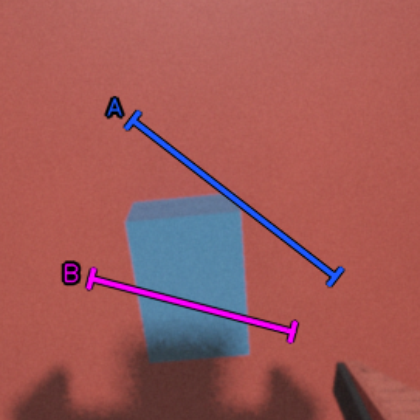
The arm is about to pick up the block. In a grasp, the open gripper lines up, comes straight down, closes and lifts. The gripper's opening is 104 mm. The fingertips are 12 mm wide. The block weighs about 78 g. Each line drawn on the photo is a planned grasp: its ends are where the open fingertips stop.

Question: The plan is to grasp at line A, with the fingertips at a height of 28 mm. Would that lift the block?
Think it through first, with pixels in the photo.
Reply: Open fingertips: (132, 120) and (335, 276)
Way in: clear.
Between the pads: nothing. They close 2 mm short of it.
Answer: No.
